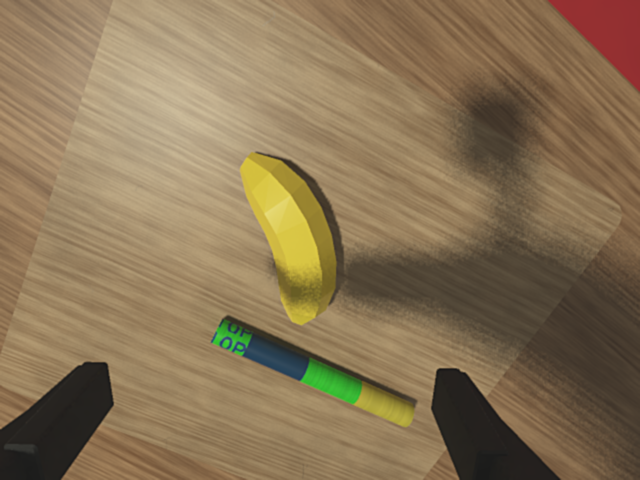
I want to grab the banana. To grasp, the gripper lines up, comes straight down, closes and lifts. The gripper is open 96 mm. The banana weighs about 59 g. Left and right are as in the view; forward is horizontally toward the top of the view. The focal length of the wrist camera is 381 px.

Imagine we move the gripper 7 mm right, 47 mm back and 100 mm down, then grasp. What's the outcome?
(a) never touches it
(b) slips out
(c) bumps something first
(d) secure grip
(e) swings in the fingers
a
